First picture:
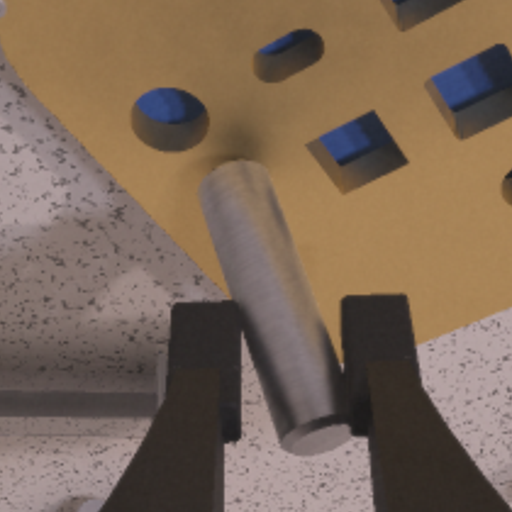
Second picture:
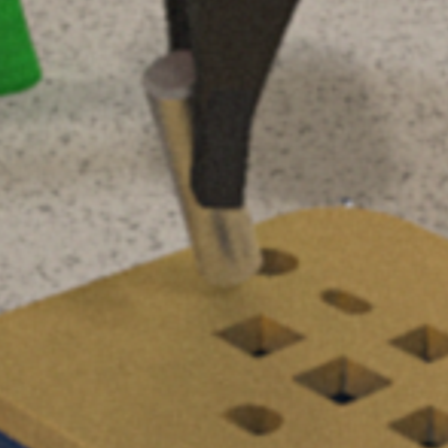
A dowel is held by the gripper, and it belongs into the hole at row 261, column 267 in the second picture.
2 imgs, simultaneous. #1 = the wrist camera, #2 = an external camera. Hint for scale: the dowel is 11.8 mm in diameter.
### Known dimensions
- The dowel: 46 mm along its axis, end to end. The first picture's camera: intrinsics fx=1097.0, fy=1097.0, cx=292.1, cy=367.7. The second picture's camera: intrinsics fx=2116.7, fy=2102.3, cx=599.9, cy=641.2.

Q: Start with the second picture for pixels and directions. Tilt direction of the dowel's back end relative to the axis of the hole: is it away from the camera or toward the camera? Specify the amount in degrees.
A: 19 deg toward
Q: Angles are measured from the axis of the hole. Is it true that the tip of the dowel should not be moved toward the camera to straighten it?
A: No
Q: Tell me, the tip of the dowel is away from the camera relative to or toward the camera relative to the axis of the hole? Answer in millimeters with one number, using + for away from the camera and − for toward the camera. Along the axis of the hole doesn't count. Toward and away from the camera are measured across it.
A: -10.4
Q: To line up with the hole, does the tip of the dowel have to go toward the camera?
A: no
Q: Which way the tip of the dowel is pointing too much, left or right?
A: It points too much to the right.
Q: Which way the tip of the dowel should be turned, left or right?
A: It should be turned to the left.
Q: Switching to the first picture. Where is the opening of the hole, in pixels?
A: (169,120)
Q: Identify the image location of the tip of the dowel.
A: (231,179)
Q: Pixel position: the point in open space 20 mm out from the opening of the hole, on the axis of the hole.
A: (163,208)
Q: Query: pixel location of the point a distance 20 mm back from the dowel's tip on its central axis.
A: (268,286)
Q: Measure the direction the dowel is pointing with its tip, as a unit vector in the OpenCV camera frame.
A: [-0.30, -0.86, 0.41]
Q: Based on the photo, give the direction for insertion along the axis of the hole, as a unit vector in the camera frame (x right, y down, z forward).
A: [-0.03, -0.76, 0.65]
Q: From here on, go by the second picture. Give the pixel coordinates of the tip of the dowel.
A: (230,266)
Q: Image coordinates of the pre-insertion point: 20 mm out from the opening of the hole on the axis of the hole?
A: (267,162)
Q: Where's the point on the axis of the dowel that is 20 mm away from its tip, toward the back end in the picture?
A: (207,185)
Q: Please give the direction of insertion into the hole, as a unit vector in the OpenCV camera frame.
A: [-0.09, 0.81, 0.58]
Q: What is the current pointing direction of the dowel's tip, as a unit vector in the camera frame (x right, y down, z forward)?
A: [0.05, 0.56, 0.82]
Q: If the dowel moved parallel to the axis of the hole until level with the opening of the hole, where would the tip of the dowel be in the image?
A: (230,286)
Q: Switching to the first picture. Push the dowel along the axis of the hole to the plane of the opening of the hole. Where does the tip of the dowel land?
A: (231,163)
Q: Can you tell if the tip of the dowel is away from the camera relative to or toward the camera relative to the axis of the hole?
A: away
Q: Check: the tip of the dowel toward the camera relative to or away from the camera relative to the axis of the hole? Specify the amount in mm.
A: 7.5 mm away
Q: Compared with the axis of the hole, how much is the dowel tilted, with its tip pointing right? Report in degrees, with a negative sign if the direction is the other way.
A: -17
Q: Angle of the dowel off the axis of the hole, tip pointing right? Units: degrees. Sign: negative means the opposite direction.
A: -17
